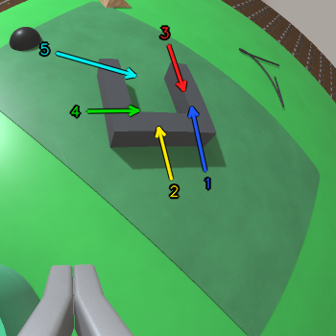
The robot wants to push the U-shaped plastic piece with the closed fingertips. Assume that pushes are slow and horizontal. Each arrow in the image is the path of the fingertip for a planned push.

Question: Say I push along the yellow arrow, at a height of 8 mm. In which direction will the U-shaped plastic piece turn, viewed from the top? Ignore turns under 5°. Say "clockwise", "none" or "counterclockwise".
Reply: none
